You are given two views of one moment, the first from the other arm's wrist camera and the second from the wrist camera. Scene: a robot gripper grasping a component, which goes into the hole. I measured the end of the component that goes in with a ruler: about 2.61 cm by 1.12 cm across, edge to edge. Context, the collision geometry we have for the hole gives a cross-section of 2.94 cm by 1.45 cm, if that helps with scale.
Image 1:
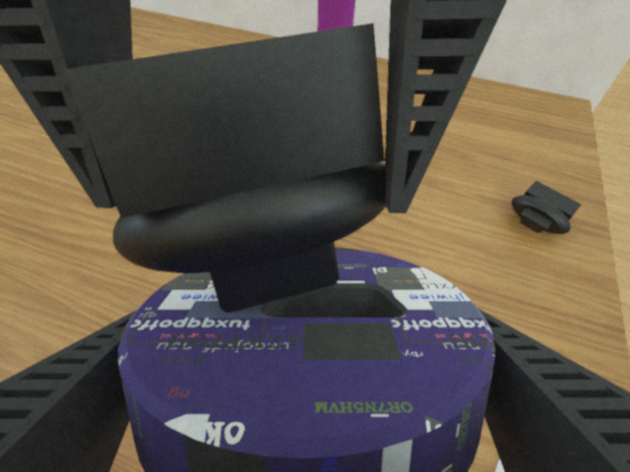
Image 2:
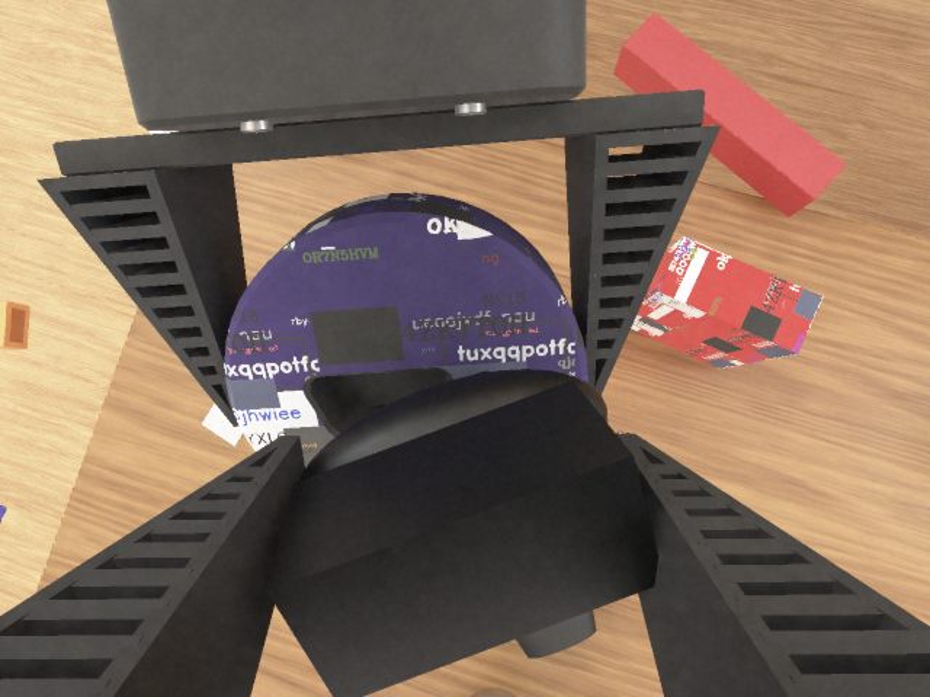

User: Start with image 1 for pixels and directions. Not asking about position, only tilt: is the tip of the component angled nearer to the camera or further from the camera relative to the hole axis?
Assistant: Further
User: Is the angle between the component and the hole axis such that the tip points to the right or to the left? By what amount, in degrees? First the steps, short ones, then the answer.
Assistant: Tip at (279, 286)
30 mm back along its center line: (249, 154)
If it were straight, that would be at (274, 150)
The difference has a component of 23.4 px to the left
At about 5.1 px/mm, that's 23.4 / 5.1 = 4.6 mm
Its tail end leans asin(4.6 / 30) = 9° that way, so its tip points to the right
Final answer: Right, 9°
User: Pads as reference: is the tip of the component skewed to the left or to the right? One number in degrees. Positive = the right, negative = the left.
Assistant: 8
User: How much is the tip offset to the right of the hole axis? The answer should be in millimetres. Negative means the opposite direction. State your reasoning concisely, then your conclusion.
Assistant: Tip at (279, 286), hole at (332, 298)
Gap along the axis ≈ 2.4 mm
Pushed straight in, it lands at (279, 296)
Its miss has a component of 53.4 px to the left
Scale that way ≈ 4.43 px/mm
Offset = 53.4 / 4.43 = 12.1 mm
Final answer: -12.1
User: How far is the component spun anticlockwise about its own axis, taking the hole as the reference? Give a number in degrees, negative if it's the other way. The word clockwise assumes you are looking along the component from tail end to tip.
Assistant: 14
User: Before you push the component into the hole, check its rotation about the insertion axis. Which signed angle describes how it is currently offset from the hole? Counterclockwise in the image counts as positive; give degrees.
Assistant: +14°
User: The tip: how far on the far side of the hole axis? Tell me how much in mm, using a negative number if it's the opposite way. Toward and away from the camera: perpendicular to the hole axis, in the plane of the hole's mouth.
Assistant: 1.4
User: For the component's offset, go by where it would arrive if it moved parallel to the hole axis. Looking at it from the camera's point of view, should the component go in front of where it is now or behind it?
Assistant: front
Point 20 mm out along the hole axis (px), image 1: (334, 212)
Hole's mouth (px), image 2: (381, 405)
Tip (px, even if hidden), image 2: (439, 412)
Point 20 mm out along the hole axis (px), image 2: (366, 465)
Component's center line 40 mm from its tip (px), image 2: (468, 542)
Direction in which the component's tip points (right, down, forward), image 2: [-0.14, -0.35, 0.93]
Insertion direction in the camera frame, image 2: [0.00, -0.44, 0.90]
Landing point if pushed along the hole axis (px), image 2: (439, 406)
